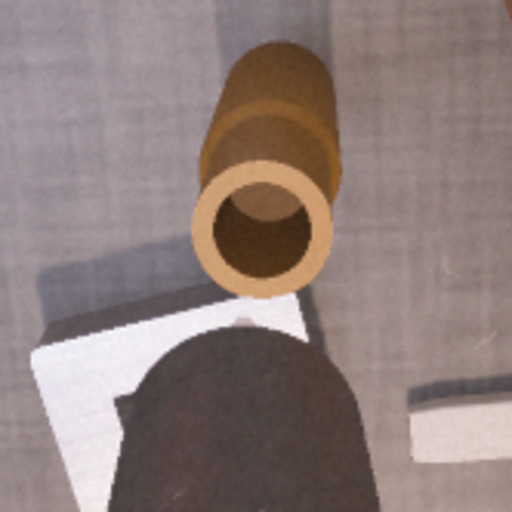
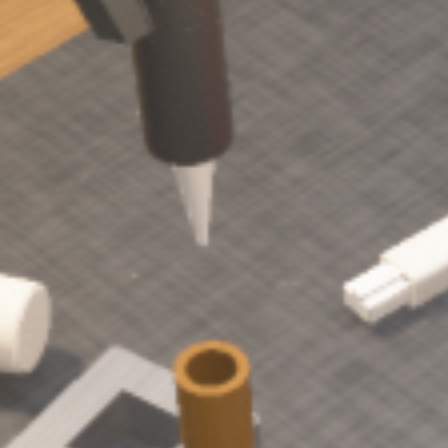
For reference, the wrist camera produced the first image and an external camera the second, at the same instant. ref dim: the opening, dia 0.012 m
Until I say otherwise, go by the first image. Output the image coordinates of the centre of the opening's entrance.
[262, 231]

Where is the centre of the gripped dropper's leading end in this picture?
[243, 326]

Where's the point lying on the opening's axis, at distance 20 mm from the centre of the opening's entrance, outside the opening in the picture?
[256, 275]

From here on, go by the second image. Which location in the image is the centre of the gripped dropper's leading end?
[202, 241]

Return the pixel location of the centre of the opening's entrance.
[211, 368]

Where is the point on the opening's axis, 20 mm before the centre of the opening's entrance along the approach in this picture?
[205, 305]

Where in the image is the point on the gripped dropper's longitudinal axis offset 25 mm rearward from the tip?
[191, 157]

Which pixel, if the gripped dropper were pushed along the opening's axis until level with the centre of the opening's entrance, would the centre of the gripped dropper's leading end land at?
[213, 366]

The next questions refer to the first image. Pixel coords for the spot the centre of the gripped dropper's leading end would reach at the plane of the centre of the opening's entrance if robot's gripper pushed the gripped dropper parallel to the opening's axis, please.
[257, 230]

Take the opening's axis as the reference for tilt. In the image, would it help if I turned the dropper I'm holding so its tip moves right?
Yes

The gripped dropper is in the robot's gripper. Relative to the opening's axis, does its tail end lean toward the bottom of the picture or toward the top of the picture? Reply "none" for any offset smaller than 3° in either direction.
none

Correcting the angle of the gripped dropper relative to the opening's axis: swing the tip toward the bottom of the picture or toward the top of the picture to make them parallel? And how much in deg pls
1° up
